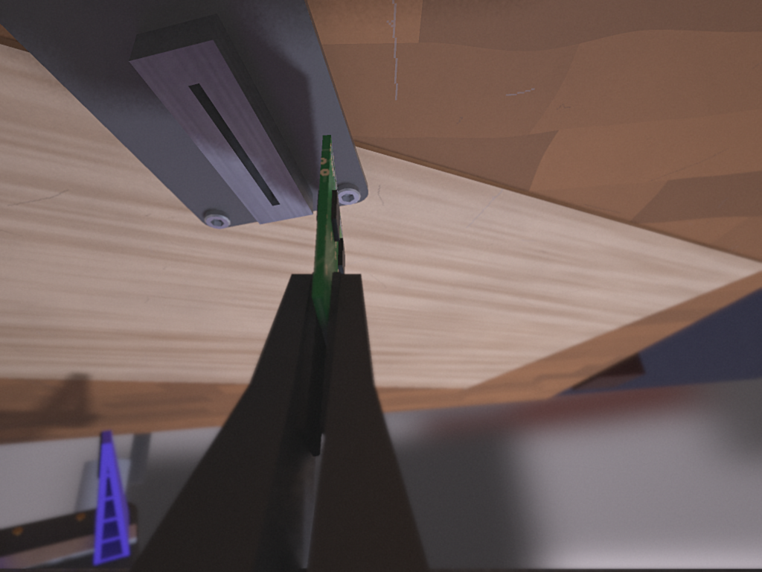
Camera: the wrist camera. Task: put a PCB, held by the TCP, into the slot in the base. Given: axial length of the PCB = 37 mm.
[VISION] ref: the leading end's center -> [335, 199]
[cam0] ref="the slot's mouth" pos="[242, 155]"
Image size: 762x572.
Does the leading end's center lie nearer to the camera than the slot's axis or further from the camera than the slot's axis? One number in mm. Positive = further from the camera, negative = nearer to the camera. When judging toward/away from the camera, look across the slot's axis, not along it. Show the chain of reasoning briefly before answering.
Leading end at [335, 199], slot at [242, 155]
Gap along the axis ≈ 6.2 mm
Pushed straight in, it lands at [334, 178]
Its miss has a component of 15.5 px further from the camera
Scale that way ≈ 3.15 px/mm
Offset = 15.5 / 3.15 = 4.9 mm
=> 4.9
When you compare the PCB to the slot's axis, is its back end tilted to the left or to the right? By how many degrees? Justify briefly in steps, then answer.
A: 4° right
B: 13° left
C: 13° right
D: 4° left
Leading end at [335, 199]
10 mm back along its center line: [334, 233]
If it were straight, that would be at [336, 236]
The difference has a component of 3.4 px to the left
At about 4.66 px/mm, that's 3.4 / 4.66 = 0.7 mm
Its back end leans asin(0.7 / 10) = 4° that way, so its leading end points to the right
=> D
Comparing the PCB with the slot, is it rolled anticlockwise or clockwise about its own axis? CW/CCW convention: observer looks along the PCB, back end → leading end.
clockwise
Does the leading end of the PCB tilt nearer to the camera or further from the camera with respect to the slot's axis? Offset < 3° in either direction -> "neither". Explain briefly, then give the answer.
If it were straight, the PCB would be seen about 51° from end-on
It's seen about 45° from end-on
Its back end leans 51 - 45 = 6° nearer to the camera, so its leading end points further from the camera
=> further
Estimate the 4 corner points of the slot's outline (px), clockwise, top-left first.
[188, 85], [199, 83], [280, 204], [272, 205]
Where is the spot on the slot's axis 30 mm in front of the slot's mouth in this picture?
[231, 281]
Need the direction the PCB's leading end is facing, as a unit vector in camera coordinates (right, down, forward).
[-0.04, -0.84, 0.55]
